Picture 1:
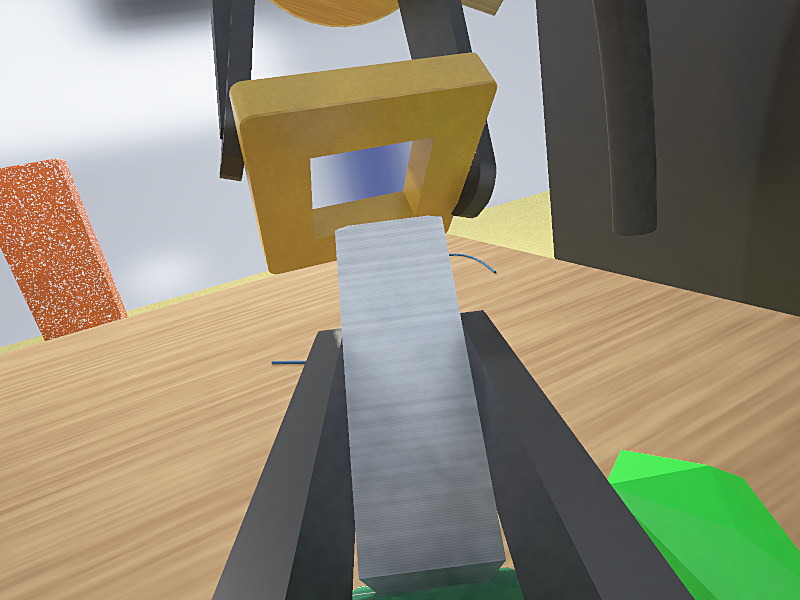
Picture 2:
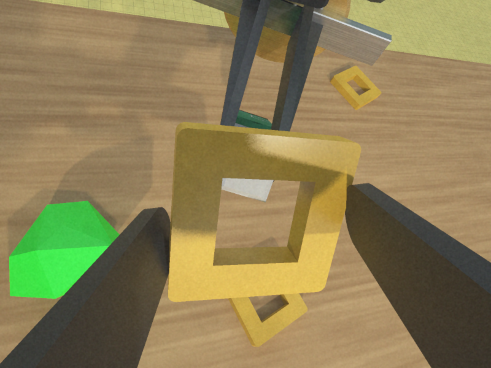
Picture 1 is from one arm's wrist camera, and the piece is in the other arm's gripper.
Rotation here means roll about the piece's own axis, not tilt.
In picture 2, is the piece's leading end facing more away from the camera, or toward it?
Away
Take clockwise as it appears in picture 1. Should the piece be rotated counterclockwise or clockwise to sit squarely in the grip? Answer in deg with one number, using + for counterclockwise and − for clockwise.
-15
